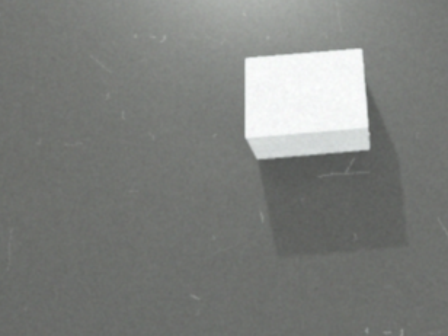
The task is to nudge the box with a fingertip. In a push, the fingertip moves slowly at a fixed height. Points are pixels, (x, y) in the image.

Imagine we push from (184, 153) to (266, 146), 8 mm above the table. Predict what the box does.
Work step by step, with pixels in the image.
In the image, it goes mostly right.
The center of mass is at (308, 104). Projected to the push's height, it's at (310, 112).
The push's line passes below the center of mass.
Pushing right, below the center of mass, turns it counterclockwise.
Answer: It slides, and turns counterclockwise by about 15° (seen from above).
